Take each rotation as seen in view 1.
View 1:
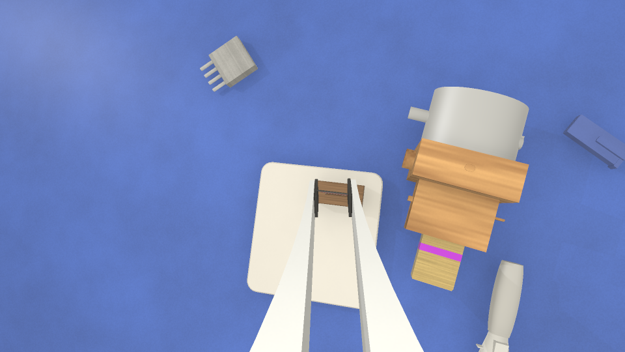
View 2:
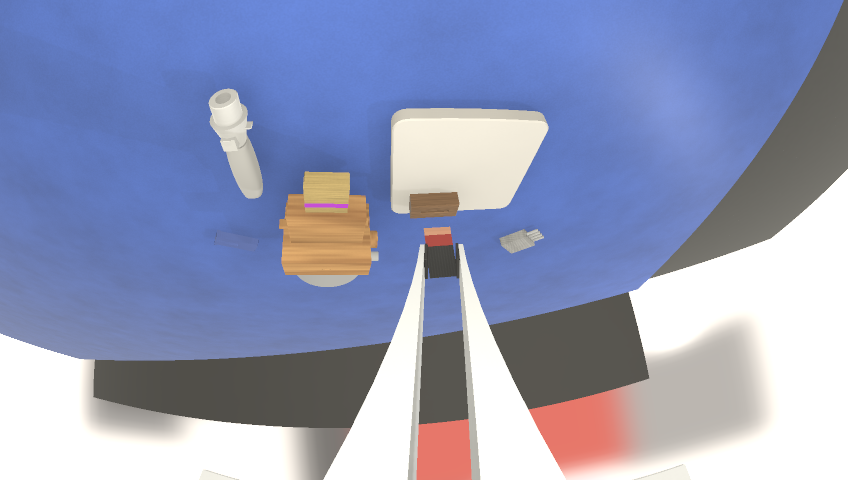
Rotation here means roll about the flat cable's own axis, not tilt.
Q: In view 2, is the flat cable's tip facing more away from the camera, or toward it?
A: Away

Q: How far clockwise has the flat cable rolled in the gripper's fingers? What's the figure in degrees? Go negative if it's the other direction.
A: 8

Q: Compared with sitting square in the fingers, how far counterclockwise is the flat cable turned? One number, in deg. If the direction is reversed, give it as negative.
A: -8
